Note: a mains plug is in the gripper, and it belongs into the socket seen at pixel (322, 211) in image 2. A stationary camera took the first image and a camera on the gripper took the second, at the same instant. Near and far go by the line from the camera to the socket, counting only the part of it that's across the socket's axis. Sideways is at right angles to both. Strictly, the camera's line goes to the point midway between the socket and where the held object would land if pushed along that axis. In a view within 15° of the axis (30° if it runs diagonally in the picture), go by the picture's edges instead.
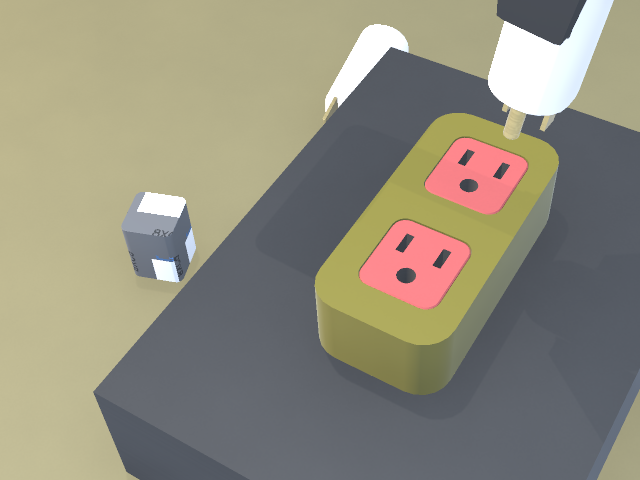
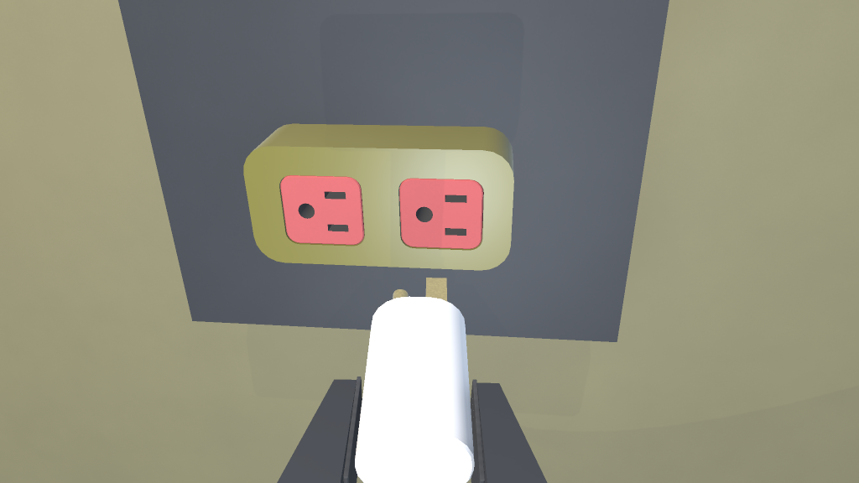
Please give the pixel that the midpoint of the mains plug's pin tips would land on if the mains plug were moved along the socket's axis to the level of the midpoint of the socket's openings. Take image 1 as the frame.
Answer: [509, 196]
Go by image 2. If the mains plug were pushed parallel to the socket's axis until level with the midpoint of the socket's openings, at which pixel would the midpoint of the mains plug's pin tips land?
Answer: [429, 248]
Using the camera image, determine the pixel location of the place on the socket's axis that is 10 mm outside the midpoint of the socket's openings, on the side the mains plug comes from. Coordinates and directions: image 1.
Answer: [416, 240]
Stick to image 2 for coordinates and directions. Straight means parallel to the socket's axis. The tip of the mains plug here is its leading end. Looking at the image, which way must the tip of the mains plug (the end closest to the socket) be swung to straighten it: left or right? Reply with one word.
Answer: right
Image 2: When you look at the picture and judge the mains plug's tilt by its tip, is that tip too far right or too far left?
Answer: The tip is too far left.
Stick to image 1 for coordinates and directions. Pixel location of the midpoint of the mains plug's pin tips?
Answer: [519, 125]
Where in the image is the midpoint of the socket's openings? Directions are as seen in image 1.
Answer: [415, 262]
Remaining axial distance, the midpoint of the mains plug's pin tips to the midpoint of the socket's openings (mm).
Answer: 31 mm
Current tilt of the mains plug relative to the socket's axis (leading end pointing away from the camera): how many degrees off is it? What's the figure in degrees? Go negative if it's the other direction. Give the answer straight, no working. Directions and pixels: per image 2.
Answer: -4
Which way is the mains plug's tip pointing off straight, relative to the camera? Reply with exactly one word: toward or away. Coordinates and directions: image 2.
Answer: toward
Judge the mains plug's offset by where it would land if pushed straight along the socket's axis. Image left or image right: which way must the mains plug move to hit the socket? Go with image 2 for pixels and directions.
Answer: Image left
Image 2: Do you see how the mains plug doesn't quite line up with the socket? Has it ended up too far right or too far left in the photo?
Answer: It's ended up too far right.
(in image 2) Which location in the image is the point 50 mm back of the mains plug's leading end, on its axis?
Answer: [415, 421]
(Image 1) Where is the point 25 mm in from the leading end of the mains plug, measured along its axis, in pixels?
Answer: [542, 57]
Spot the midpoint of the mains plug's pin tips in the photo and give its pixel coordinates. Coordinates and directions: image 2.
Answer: [419, 294]
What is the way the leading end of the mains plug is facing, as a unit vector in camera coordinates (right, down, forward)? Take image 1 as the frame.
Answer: [-0.10, 0.66, 0.74]
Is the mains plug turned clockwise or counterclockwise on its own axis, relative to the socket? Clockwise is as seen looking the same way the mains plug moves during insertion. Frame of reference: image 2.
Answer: Clockwise
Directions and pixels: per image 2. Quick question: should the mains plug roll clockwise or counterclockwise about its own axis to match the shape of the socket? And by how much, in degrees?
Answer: Counterclockwise, 3 deg
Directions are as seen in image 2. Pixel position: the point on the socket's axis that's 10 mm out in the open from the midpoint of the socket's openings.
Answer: [314, 223]
